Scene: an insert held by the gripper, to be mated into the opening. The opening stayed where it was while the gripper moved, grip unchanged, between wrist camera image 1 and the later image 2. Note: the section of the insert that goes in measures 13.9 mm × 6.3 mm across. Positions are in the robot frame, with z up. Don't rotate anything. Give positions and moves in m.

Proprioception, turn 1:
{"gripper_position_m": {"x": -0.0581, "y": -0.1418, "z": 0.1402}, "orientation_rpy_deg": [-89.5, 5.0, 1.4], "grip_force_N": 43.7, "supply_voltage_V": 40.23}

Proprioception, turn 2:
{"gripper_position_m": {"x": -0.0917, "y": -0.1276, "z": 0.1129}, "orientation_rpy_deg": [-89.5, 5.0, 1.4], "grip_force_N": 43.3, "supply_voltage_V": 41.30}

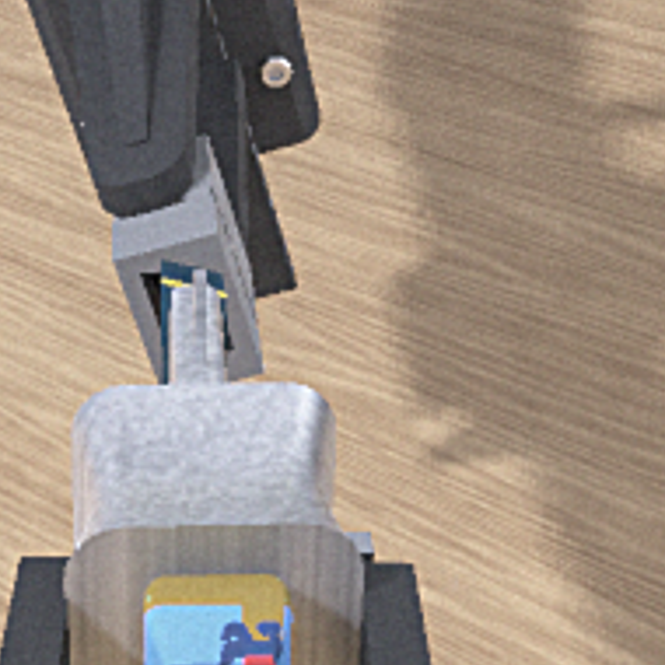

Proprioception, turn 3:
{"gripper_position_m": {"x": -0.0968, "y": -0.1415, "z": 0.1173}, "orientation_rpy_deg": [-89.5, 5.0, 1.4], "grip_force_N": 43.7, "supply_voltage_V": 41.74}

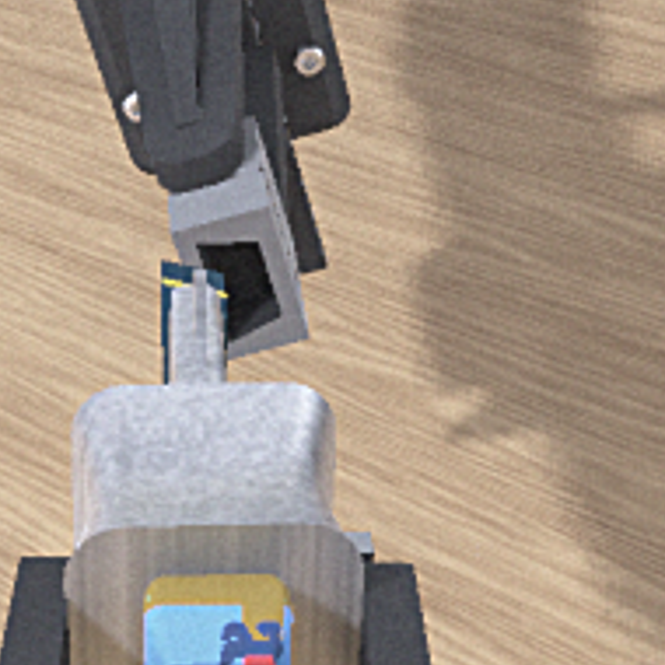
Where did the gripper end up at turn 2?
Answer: {"x": -0.0917, "y": -0.1276, "z": 0.1129}
